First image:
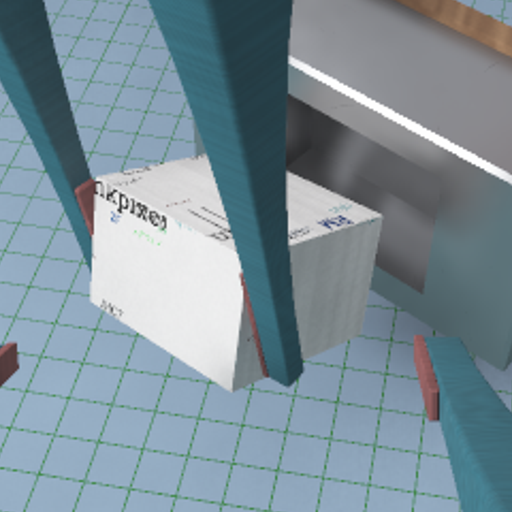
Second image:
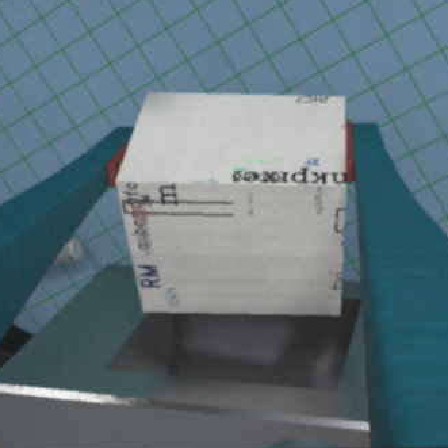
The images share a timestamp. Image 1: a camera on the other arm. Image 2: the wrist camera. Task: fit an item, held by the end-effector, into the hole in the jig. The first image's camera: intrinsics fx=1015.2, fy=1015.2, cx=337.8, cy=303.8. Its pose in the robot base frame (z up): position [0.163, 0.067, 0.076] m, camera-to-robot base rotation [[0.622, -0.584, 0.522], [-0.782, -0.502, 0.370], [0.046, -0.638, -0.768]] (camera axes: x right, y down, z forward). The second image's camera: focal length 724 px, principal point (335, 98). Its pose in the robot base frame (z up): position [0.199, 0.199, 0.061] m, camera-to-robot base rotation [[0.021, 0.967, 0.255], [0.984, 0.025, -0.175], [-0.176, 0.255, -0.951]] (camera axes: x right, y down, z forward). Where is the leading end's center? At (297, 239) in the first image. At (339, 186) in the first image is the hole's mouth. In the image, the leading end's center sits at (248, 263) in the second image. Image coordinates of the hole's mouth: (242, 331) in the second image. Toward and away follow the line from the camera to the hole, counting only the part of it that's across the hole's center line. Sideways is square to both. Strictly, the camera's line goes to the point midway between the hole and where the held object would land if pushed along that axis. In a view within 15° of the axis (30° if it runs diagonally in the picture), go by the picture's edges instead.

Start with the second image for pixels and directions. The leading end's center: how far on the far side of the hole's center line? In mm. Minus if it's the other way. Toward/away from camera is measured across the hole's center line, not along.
5.1
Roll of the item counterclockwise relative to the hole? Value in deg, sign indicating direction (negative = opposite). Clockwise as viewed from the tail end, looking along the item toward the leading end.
10
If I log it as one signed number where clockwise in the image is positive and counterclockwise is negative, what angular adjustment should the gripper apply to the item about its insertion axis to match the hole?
10°
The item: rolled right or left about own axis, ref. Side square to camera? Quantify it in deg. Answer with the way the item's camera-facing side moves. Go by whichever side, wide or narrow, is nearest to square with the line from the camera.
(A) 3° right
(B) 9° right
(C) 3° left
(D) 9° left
D
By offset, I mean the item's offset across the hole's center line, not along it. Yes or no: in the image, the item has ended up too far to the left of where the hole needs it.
No
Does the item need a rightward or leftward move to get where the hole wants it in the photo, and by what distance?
Leftward, 2.0 mm
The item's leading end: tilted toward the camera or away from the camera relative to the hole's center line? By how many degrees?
Away, 22°
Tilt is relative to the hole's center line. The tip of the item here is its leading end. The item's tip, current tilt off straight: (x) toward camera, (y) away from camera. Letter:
y
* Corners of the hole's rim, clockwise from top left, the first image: (252, 73), (442, 179), (422, 294), (255, 191)
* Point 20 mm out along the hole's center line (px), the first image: (274, 240)
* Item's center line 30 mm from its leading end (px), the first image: (184, 275)
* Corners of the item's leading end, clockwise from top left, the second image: (167, 218), (339, 221), (340, 315), (143, 312)
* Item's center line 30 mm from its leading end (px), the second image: (240, 156)
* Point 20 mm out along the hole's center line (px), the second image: (237, 244)
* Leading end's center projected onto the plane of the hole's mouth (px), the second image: (251, 317)
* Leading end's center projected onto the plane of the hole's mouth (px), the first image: (337, 205)
